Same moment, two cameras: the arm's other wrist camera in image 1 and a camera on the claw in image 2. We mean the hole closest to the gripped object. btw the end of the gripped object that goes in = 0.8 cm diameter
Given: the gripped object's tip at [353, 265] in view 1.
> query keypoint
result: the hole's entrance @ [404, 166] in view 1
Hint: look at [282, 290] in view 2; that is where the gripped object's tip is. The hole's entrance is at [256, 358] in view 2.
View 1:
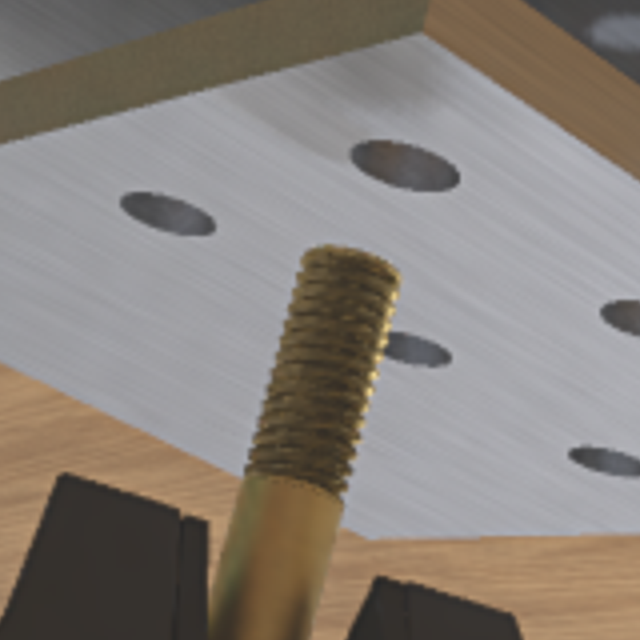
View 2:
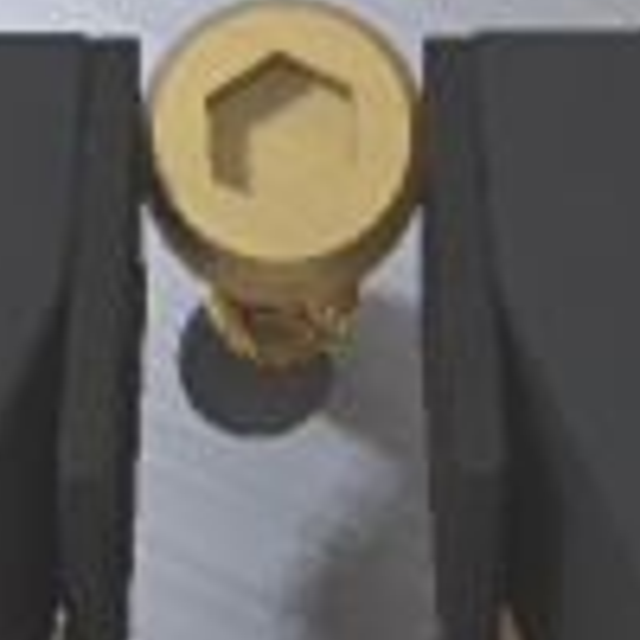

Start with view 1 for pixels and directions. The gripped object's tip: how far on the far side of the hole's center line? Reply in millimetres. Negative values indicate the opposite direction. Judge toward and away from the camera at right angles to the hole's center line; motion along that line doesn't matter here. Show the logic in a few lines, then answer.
Tip at [353, 265], hole at [404, 166]
Gap along the axis ≈ 8.0 mm
Pushed straight in, it lands at [378, 170]
Its miss has a component of 9.7 px further from the camera
Scale that way ≈ 5.19 px/mm
Offset = 9.7 / 5.19 = 1.9 mm
Final answer: 1.9
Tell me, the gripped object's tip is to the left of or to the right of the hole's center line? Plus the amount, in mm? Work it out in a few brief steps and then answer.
Tip at [353, 265], hole at [404, 166]
Gap along the axis ≈ 8.0 mm
Pushed straight in, it lands at [378, 170]
Its miss has a component of 24.4 px to the left
Scale that way ≈ 13.25 px/mm
Offset = 24.4 / 13.25 = 1.8 mm
Final answer: Left, 1.8 mm
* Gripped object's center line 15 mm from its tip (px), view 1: [303, 452]
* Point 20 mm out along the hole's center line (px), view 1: [340, 414]
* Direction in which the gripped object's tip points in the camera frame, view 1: [0.24, -0.92, 0.31]
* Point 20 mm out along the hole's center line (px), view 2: [253, 292]
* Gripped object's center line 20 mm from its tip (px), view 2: [282, 214]
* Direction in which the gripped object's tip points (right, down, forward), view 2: [-0.03, 0.32, 0.95]
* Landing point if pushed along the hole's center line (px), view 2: [282, 317]
